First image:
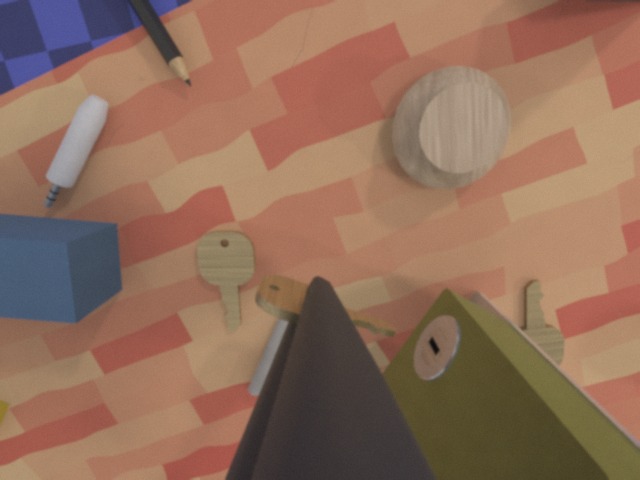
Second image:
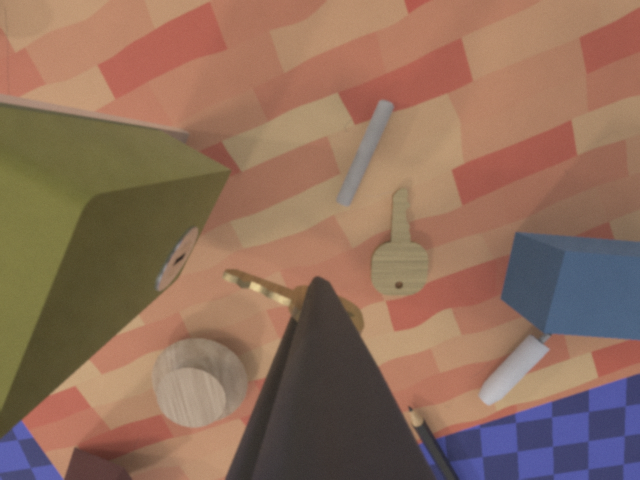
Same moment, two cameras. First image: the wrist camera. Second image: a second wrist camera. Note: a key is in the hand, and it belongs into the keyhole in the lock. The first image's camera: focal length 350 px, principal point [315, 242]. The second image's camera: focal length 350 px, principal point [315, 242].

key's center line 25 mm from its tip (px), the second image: [291, 298]
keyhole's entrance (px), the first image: [434, 345]
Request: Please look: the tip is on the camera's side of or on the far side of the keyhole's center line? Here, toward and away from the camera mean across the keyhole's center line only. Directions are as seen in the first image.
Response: far side
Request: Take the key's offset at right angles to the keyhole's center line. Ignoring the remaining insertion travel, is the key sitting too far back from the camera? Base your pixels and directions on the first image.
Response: Yes.
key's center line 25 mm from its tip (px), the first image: [329, 311]
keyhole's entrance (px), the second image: [179, 259]
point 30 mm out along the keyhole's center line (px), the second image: [257, 299]
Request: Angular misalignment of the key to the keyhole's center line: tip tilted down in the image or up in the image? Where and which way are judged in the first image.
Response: up
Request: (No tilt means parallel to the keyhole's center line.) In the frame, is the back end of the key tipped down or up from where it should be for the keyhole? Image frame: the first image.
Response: down
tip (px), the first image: [393, 332]
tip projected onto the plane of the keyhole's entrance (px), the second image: [182, 252]
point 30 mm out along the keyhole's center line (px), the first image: [363, 308]
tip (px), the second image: [224, 273]
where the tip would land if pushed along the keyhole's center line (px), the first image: [429, 351]
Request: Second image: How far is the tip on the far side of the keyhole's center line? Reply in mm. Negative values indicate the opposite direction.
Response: -1
